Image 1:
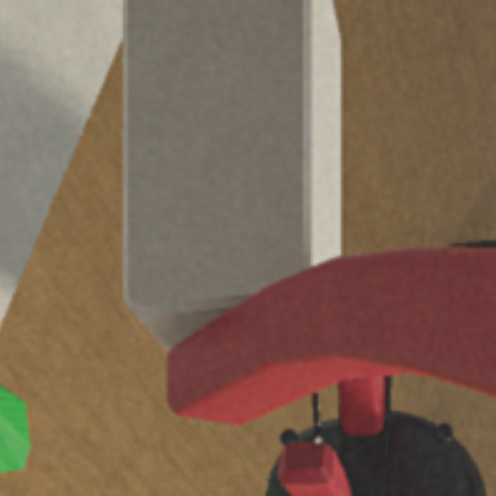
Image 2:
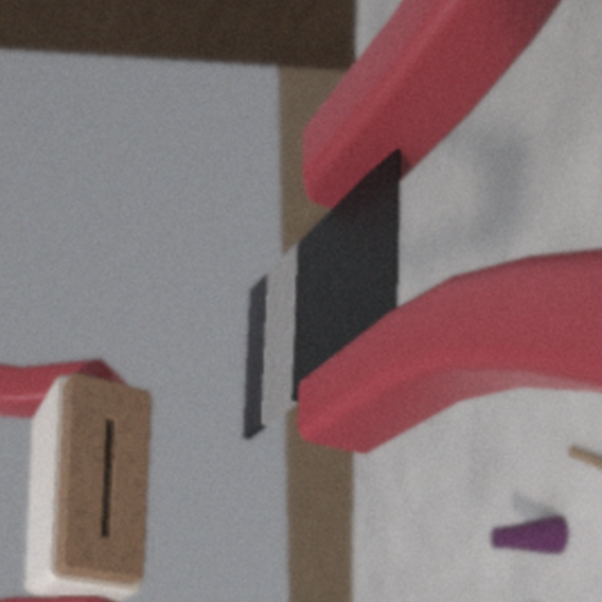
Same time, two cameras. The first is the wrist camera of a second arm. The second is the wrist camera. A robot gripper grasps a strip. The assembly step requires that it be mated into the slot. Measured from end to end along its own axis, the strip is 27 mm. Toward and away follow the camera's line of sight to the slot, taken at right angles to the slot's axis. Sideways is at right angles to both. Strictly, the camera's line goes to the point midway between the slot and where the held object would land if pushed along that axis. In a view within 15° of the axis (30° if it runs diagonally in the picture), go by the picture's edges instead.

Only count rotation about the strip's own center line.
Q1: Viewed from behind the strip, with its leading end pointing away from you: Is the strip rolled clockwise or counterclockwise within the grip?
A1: Clockwise

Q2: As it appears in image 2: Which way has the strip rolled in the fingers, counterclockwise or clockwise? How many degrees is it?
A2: 6° clockwise

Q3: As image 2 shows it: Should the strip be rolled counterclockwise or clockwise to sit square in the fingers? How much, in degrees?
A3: 6° counterclockwise
